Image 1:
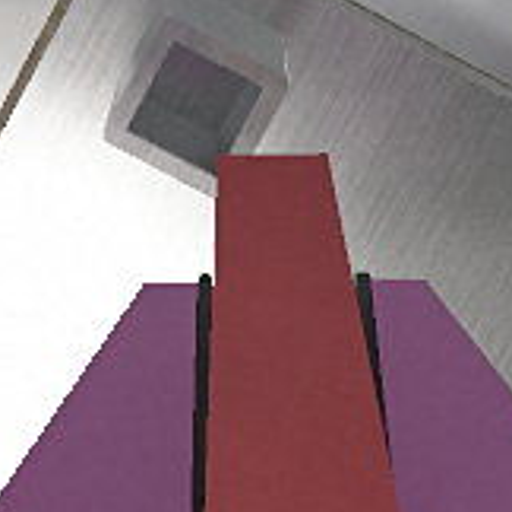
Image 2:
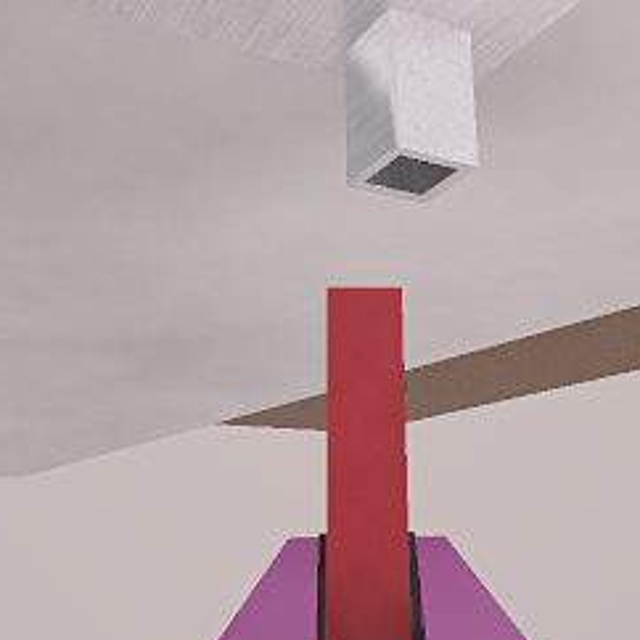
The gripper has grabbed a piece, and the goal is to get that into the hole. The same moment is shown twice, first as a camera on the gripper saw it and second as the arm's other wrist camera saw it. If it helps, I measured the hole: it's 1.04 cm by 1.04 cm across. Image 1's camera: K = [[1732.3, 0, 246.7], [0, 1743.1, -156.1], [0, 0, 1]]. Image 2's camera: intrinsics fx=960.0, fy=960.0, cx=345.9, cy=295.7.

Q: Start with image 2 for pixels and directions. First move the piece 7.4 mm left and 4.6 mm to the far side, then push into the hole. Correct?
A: Not yet. That move goes the wrong way. Turn the piece 29° clockwise, as seen from its tail end. Shift the piece 7.4 mm right and 4.6 mm to the far side. Then push it straight in.
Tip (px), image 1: (272, 207)
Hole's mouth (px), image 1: (195, 109)
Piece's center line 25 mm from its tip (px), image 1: (280, 303)
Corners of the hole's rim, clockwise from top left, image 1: (174, 42), (263, 89), (216, 176), (127, 129)
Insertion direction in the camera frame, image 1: [0.00, -0.09, 1.00]
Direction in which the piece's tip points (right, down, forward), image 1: [-0.01, -0.09, 1.00]
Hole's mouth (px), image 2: (411, 177)
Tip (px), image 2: (363, 298)
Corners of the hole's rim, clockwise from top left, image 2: (363, 183), (400, 155), (460, 170), (421, 196)
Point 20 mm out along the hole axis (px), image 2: (416, 303)
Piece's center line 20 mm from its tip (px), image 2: (365, 441)
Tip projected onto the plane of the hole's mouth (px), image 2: (360, 165)
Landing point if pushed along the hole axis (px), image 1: (269, 148)
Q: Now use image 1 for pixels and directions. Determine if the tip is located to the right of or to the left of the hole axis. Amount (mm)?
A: 7.7 mm right
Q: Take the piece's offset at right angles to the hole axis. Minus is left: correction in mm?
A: -7.7 mm
